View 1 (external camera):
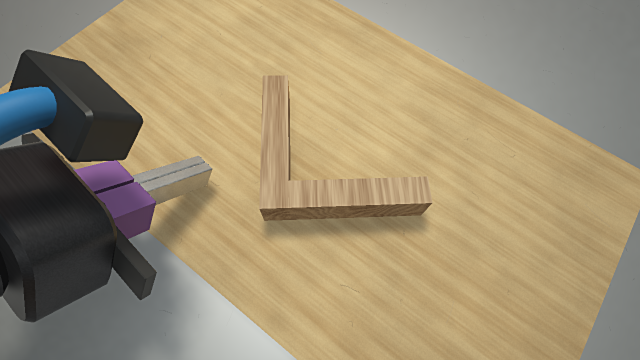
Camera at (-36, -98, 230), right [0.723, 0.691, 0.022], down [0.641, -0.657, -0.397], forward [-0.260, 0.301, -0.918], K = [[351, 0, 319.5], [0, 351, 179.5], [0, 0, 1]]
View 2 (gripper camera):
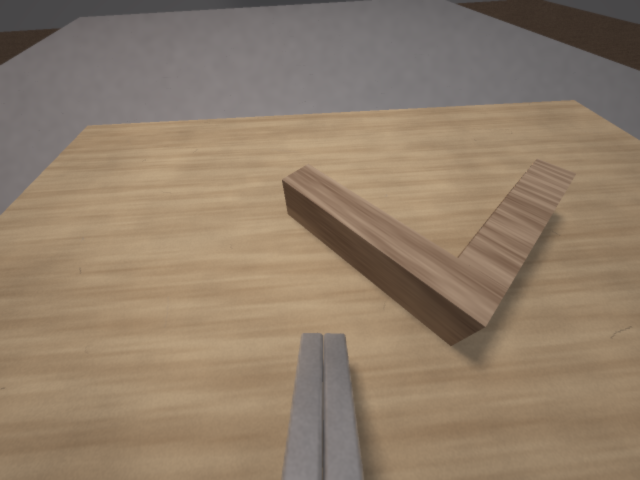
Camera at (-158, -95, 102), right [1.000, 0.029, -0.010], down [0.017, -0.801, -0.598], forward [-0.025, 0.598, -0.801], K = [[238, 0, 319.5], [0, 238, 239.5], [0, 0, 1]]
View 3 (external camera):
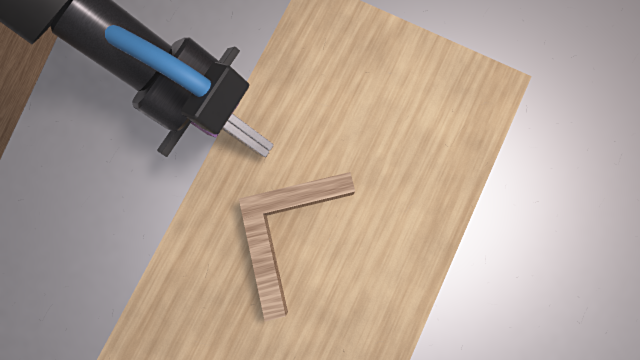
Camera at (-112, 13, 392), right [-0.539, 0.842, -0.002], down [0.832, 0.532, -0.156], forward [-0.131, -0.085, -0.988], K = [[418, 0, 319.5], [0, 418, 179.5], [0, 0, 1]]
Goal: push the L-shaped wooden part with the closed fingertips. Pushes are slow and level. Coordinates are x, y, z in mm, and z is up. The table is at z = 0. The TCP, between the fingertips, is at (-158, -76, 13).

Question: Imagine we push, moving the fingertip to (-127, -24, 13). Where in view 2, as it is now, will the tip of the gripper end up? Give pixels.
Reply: (390, 233)

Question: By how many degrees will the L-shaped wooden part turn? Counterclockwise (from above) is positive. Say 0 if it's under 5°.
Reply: -11
